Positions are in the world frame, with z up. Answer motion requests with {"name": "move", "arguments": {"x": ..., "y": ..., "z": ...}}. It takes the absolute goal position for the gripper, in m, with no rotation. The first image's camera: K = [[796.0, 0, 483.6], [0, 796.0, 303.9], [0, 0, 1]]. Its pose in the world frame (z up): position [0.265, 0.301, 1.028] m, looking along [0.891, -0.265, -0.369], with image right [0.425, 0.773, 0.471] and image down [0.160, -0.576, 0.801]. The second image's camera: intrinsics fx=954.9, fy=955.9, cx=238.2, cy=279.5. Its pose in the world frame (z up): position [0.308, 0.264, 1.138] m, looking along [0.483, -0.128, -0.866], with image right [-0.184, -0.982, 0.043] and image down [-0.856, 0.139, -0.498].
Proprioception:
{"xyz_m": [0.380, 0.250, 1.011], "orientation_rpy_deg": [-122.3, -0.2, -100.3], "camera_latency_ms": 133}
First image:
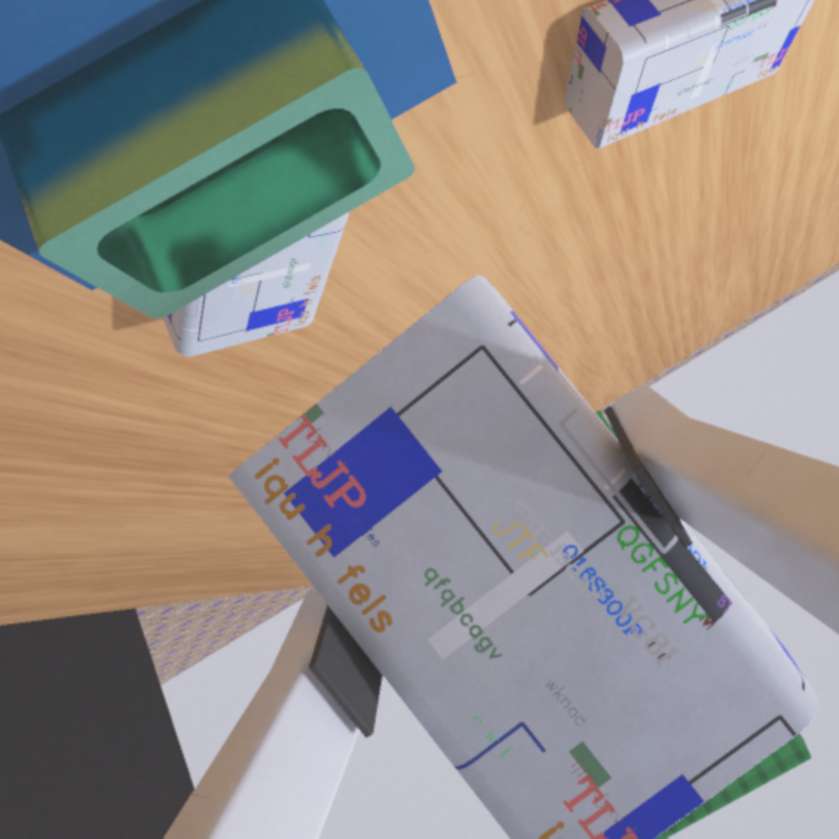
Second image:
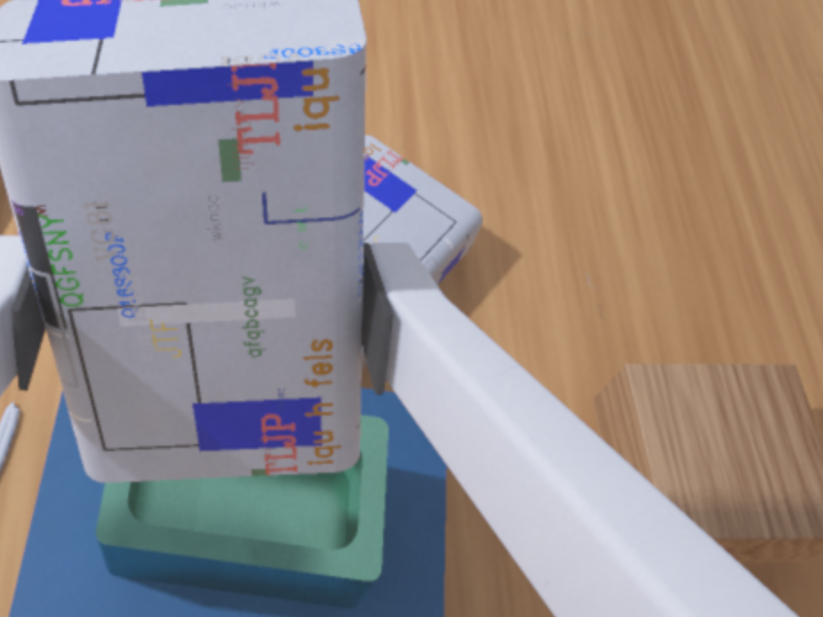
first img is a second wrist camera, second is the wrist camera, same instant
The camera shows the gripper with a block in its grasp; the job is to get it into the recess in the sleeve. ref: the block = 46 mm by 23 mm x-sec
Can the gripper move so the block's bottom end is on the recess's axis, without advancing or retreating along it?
{"name": "move", "arguments": {"x": 0.382, "y": 0.243, "z": 1.011}}

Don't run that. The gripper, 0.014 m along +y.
{"name": "move", "arguments": {"x": 0.380, "y": 0.264, "z": 1.011}}
